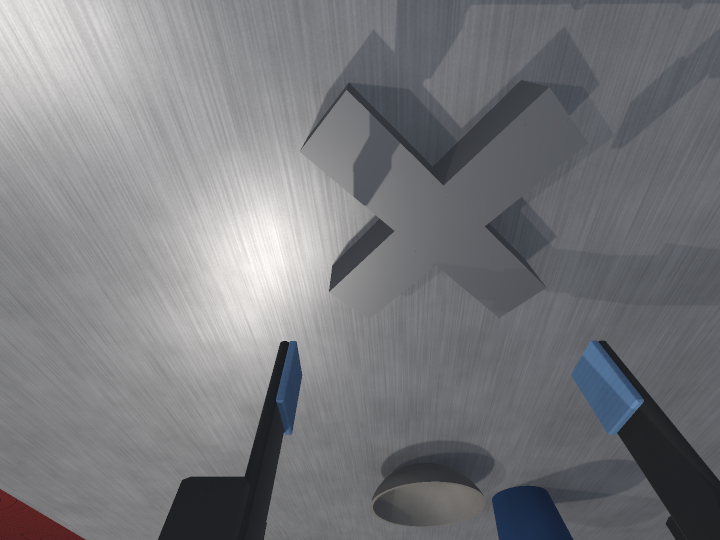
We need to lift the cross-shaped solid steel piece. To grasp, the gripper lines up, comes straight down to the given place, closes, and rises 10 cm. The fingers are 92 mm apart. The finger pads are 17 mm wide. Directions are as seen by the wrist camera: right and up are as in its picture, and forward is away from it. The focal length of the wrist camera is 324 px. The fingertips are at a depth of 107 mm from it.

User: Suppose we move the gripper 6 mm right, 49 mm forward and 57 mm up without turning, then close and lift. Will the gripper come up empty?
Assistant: No.
